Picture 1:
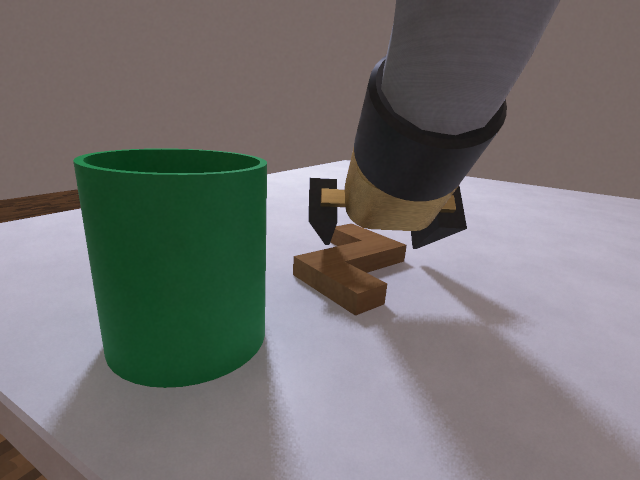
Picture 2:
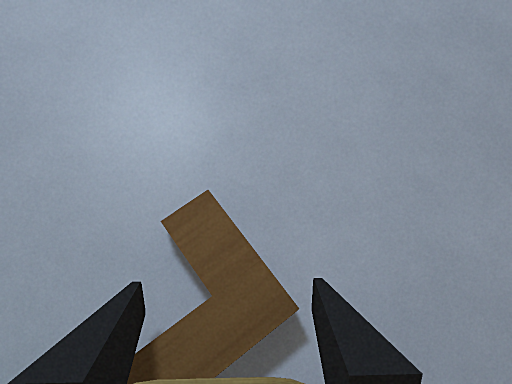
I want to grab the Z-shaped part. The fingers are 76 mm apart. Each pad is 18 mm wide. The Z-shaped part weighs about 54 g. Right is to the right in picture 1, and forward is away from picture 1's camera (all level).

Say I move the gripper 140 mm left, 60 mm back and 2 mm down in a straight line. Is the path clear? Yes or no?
No
